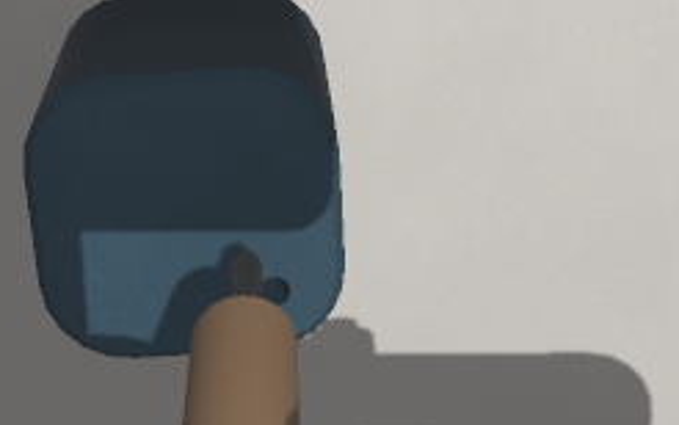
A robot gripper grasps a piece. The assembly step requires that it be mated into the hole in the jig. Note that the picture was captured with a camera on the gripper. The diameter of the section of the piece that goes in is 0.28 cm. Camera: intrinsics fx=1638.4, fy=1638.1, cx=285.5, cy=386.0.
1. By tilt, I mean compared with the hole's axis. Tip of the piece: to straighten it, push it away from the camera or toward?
Away

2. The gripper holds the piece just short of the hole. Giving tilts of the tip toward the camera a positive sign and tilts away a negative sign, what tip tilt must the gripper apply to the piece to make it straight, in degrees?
-2°

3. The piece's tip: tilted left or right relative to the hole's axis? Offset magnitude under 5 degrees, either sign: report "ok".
ok

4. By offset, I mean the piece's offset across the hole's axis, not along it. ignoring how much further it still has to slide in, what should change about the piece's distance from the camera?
make it farther

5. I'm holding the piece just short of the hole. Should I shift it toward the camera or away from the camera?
I should shift it away from the camera.
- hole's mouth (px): (274, 291)
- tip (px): (248, 249)
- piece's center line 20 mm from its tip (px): (244, 340)
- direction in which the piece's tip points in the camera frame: [-0.01, -0.47, 0.88]
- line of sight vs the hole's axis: 23 degrees
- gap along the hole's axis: 7.0 mm
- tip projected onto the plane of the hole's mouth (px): (248, 224)
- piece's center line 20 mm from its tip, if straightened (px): (248, 333)
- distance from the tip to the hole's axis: 7.9 mm
